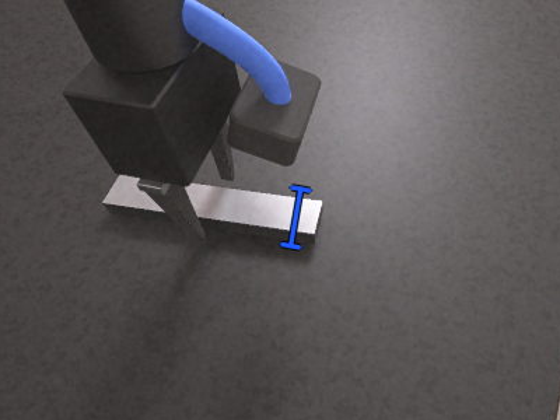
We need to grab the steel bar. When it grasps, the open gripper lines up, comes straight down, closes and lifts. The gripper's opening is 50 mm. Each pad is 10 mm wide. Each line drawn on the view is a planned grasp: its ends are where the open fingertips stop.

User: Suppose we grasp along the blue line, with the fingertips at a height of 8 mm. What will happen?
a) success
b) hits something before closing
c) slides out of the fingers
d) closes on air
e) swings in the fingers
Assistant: e
